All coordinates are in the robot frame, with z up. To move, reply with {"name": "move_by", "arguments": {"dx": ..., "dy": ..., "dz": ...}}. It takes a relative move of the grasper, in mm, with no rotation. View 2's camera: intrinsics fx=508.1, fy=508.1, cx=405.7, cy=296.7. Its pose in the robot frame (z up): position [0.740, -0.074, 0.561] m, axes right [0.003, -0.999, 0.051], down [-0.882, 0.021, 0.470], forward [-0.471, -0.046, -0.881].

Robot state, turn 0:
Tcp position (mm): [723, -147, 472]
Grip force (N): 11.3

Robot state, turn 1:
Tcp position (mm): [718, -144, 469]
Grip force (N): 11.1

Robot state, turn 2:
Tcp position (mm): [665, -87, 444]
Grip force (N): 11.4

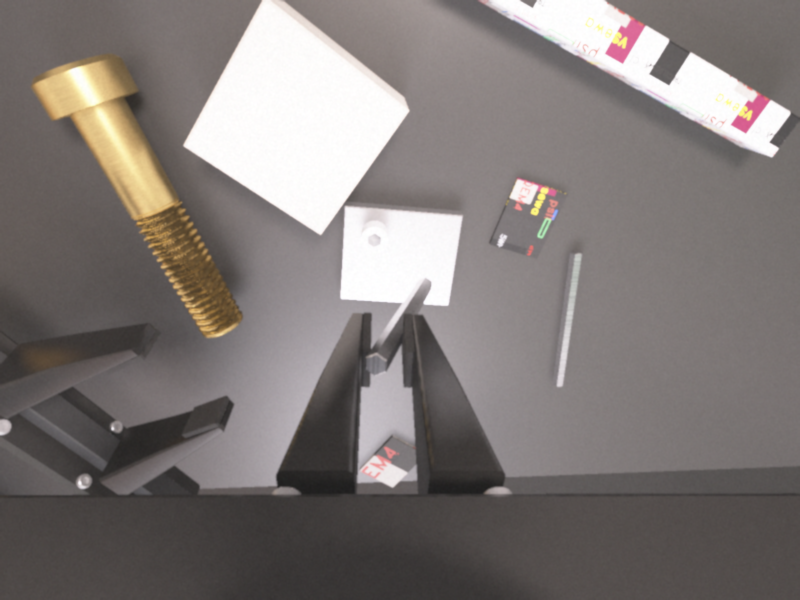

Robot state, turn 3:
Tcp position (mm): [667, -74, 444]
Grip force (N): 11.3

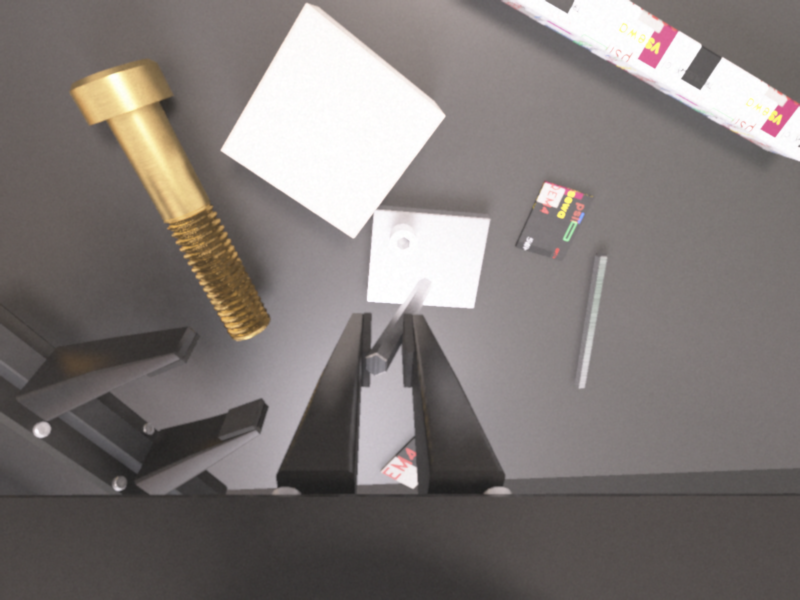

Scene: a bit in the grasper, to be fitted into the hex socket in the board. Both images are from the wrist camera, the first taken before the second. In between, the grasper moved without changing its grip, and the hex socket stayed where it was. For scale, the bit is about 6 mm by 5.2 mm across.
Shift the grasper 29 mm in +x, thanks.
{"name": "move_by", "arguments": {"dx": 29, "dy": 0, "dz": 0}}

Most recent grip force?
11.3 N

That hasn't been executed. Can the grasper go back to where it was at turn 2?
{"name": "move_by", "arguments": {"dx": -2, "dy": -13, "dz": 0}}

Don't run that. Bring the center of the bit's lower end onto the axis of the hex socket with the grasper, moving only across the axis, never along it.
{"name": "move_by", "arguments": {"dx": 4, "dy": 7, "dz": 0}}
